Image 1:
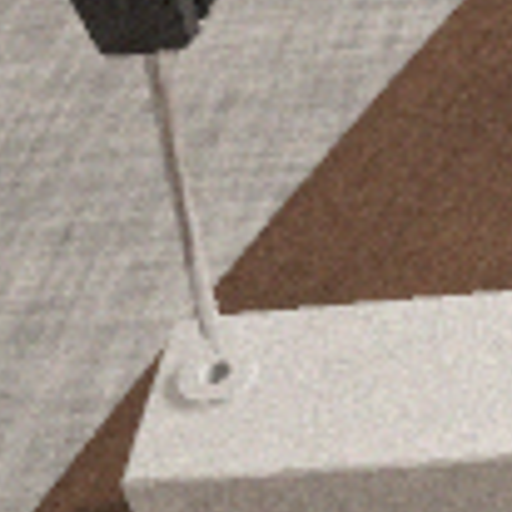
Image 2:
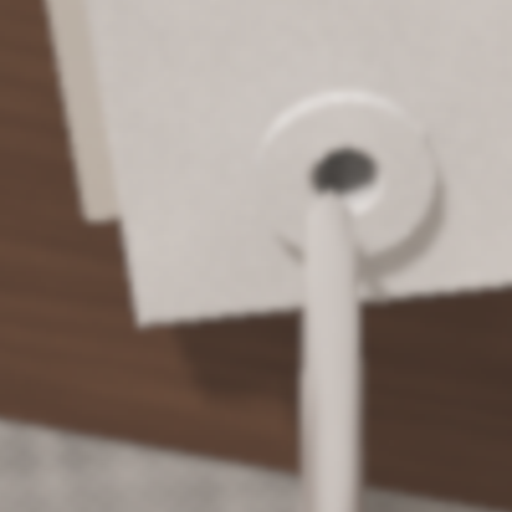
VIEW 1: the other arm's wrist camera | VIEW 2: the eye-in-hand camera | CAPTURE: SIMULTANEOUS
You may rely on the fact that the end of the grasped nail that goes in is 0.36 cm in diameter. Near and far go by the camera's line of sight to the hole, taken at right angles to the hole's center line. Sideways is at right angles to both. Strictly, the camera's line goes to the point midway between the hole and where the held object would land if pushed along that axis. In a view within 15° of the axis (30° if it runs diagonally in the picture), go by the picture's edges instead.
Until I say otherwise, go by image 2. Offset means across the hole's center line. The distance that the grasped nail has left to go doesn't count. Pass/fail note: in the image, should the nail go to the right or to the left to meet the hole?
To the right

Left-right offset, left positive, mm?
1.2 mm

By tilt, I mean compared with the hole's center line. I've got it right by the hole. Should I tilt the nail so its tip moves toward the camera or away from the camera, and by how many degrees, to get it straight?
Tip toward the camera, 5°

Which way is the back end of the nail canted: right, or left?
It's canted left.
